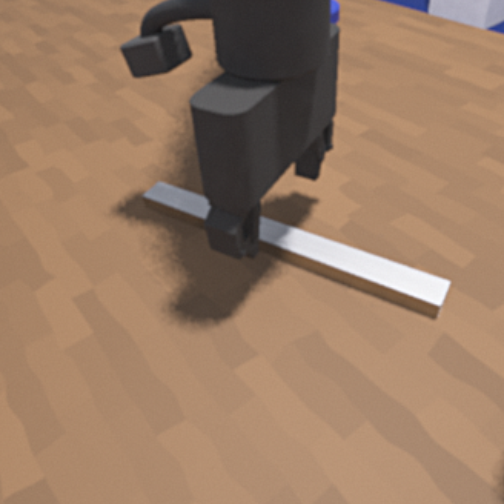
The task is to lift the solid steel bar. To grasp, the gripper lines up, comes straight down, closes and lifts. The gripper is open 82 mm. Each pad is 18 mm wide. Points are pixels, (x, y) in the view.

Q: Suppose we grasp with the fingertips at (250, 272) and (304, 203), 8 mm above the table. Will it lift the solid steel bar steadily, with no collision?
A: Yes.
